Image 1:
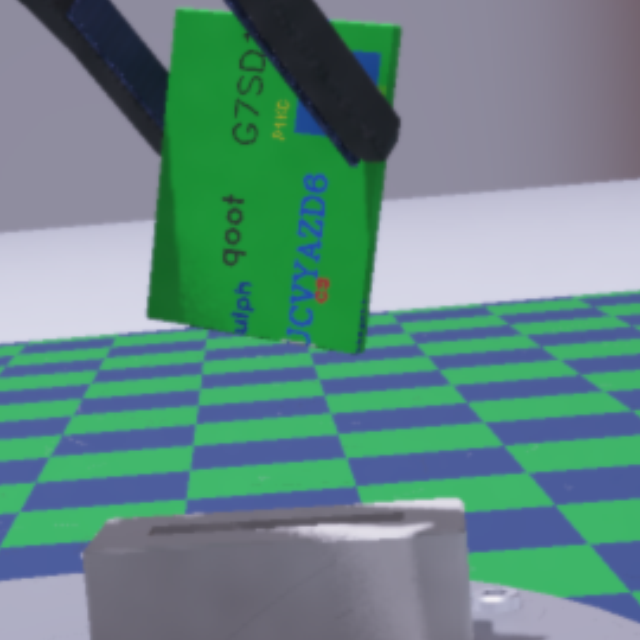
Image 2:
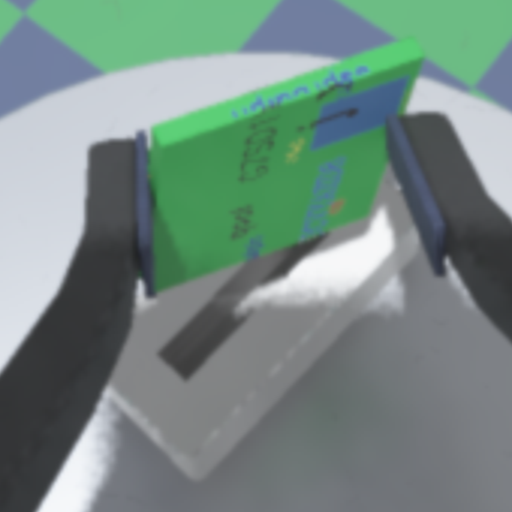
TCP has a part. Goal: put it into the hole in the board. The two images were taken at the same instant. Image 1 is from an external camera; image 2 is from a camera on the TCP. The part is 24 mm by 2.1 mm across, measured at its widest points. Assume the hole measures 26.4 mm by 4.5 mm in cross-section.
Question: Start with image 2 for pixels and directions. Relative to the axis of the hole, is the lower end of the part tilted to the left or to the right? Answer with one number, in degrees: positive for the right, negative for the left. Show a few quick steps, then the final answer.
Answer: Lower end at (254, 247)
30 mm back along its center line: (287, 100)
If it were straight, that would be at (238, 142)
The difference has a component of 55.1 px to the right
At about 12.1 px/mm, that's 55.1 / 12.1 = 4.6 mm
Its tail end leans asin(4.6 / 30) = 9° that way, so its lower end points to the left
Final answer: -9
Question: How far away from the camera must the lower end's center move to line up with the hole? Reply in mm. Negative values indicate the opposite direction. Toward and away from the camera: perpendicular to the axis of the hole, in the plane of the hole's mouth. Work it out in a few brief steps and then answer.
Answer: Image 2: lower end at (254, 247), hole at (253, 283)
Image 1: lower end at (252, 335), hole at (275, 523)
Let g be the gap along the axis, d the offset away from image 2's camera, and s the offset to the right in image 2
s ≈ 0.7 mm
In image 2 it looks 3.4 mm out along the axis: 0.27 g + 0.96 d - 0.01 s = 3.4
In image 1 it looks 19.1 mm out along the axis: 0.98 g + 0.14 d - 0.14 s = 19.1
Solving: g = 19.9 mm, d = -2.0 mm
Final answer: +2.0
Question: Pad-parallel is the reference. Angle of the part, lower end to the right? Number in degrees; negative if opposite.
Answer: -6
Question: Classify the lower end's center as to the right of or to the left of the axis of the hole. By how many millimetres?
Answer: Right, 0.7 mm
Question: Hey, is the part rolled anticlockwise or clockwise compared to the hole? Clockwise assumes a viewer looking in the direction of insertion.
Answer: Clockwise
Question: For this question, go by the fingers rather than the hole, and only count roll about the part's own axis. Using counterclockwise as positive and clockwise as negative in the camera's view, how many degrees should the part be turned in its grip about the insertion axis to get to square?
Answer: -18°
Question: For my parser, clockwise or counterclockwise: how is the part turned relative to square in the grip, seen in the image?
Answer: counterclockwise
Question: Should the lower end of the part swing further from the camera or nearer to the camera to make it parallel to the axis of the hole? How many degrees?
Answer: Further, 6°
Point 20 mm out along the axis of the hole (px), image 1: (260, 332)
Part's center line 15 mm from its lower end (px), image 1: (267, 188)
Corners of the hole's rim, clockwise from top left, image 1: (153, 526), (404, 511), (404, 520), (147, 535)
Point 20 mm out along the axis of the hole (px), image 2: (244, 229)
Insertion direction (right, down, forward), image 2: [0.19, 0.46, 0.87]
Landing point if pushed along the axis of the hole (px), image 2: (262, 300)
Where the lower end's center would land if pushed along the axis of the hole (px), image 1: (267, 528)
